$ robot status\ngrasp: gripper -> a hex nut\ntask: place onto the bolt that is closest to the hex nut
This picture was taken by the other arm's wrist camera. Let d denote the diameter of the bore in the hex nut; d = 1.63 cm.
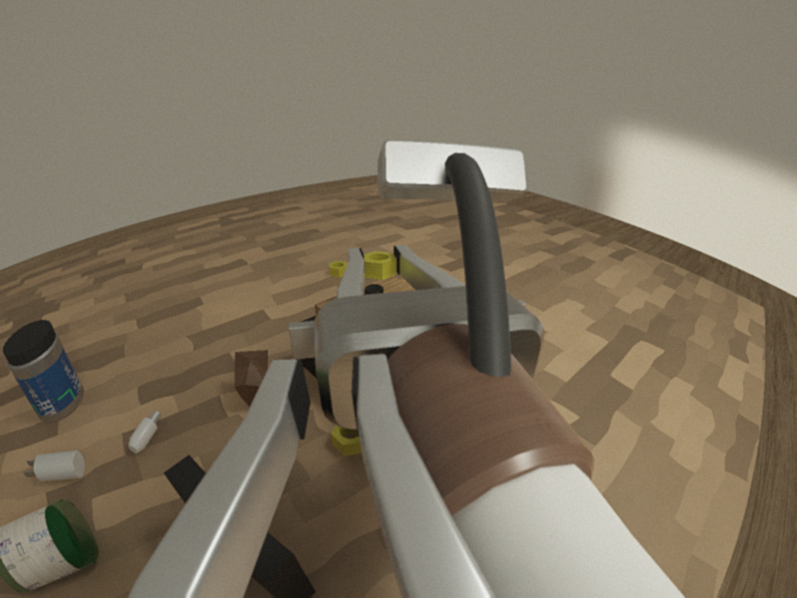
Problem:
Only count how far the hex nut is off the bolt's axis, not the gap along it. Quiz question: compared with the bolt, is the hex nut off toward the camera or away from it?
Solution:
Away from it
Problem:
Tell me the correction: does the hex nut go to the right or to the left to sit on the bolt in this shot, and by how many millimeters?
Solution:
To the left, 4 millimeters
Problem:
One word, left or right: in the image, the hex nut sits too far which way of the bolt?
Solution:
right
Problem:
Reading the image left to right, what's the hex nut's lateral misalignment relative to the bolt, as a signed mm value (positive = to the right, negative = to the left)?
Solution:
+4 mm
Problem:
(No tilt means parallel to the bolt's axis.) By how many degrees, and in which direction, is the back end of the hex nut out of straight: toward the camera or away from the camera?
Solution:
3.4°, away from the camera
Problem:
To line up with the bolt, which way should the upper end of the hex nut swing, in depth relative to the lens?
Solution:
Toward the lens
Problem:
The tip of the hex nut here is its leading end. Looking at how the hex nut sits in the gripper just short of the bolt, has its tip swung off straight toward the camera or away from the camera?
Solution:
Its tip has swung 3.4° toward the camera.
